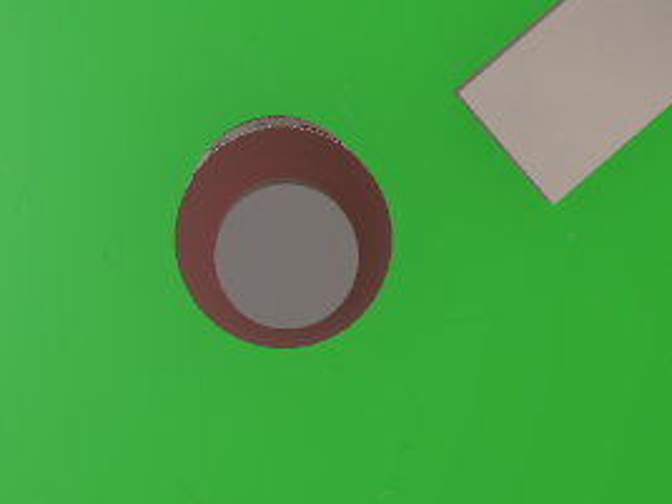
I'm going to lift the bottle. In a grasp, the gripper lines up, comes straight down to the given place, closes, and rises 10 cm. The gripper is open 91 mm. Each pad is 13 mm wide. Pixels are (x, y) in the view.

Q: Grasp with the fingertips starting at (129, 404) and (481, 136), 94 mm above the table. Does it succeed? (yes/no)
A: yes
